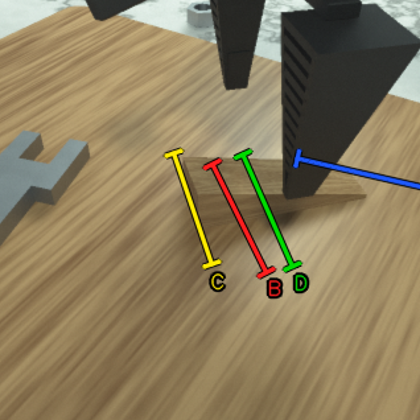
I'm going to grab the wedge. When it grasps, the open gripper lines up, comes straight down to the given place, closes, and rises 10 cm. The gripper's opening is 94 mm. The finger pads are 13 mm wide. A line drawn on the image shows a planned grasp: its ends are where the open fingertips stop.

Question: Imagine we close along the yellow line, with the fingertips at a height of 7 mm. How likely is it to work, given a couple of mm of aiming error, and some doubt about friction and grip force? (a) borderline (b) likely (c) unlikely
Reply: b
